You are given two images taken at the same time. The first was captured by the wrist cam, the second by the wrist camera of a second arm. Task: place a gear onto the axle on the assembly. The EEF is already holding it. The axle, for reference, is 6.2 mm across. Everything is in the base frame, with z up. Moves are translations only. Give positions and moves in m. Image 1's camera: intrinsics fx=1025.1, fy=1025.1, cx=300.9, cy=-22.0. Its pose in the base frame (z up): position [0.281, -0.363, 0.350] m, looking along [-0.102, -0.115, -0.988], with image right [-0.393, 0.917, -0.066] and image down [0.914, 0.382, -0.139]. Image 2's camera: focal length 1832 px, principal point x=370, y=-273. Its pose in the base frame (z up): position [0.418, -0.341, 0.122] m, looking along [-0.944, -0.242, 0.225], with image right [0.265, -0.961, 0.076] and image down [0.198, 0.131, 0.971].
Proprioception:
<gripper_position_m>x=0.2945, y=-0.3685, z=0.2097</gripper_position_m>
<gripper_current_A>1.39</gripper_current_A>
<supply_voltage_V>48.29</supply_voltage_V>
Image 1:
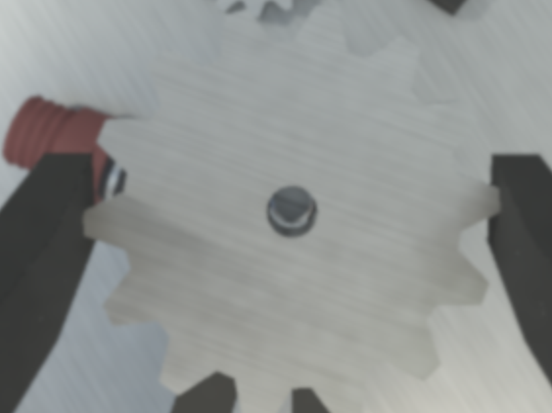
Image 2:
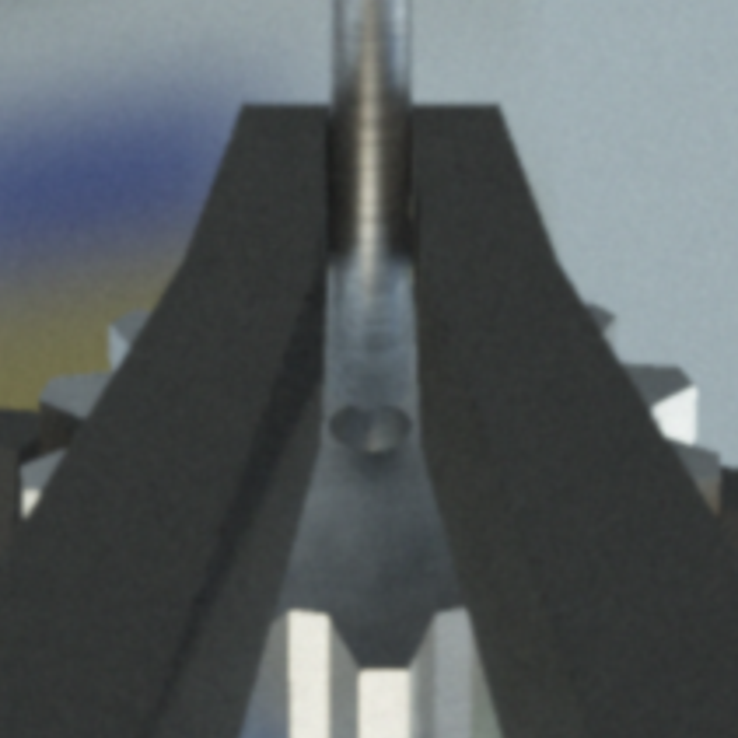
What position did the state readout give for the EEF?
x=0.2945, y=-0.3685, z=0.2097

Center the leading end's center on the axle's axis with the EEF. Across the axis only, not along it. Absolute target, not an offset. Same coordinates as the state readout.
x=0.2946, y=-0.3685, z=0.2097
